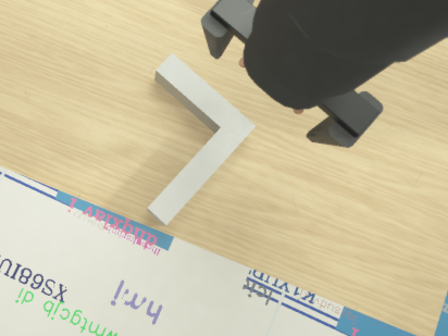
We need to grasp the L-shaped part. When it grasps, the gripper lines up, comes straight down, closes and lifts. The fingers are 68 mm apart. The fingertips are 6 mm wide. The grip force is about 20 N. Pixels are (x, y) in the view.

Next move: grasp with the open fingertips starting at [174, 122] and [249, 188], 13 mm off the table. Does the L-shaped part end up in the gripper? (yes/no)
yes
